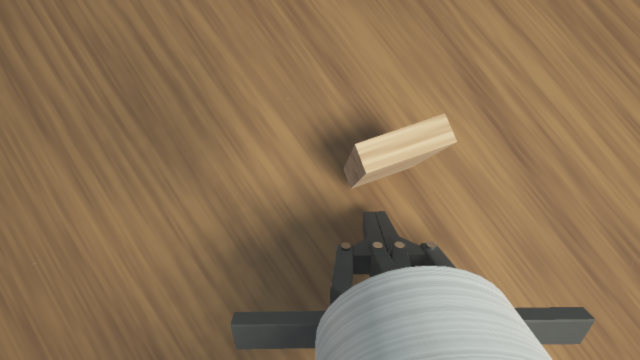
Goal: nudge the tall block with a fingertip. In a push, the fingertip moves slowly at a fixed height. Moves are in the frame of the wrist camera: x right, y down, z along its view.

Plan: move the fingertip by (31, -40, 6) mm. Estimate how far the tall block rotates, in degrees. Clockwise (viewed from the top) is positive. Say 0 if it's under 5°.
-19

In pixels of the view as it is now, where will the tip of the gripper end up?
(421, 154)

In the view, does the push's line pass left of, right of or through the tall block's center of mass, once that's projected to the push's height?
Right of it
